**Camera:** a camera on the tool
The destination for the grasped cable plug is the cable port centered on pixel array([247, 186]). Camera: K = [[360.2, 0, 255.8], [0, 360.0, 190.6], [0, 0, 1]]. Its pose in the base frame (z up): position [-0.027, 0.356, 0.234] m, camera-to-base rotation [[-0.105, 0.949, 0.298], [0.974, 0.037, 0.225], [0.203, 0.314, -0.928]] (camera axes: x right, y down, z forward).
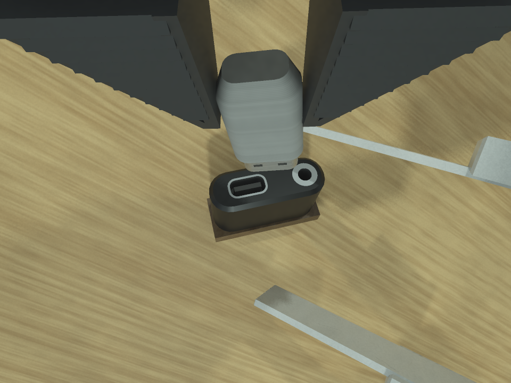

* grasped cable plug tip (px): [271, 159]
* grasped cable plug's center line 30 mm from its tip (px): [259, 93]
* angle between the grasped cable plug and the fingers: 6.0°
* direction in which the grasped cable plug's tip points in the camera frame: [0.12, 0.42, 0.90]
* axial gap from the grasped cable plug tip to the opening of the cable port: 56.6 mm
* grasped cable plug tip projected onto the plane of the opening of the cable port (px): [259, 220]
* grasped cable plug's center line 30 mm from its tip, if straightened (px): [282, 95]
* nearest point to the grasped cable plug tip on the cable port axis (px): [252, 112]
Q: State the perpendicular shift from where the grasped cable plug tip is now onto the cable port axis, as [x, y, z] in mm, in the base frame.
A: [-12.3, -4.5, -12.1]
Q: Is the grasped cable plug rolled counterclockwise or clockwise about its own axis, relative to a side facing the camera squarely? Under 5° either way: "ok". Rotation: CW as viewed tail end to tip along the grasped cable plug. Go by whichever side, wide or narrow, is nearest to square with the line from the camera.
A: clockwise
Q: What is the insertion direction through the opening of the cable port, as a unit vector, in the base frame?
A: [0.66, 0.17, -0.73]
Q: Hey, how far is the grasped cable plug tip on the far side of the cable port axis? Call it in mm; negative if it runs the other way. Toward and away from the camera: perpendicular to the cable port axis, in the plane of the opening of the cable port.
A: -16.3
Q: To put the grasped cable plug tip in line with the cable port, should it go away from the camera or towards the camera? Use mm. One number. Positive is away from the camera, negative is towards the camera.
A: 16.3
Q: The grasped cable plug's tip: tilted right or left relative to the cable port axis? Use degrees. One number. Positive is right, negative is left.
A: 10.1
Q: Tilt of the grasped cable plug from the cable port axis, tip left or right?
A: right
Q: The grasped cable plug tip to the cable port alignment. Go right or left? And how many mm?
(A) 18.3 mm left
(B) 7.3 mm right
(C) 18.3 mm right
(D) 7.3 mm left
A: D
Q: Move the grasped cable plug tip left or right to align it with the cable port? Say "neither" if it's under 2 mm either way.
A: left
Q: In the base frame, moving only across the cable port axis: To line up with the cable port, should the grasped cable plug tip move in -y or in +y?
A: -y
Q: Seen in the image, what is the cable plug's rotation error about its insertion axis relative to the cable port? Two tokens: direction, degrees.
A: clockwise 13.6
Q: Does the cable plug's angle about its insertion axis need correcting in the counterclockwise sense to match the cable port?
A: Yes.
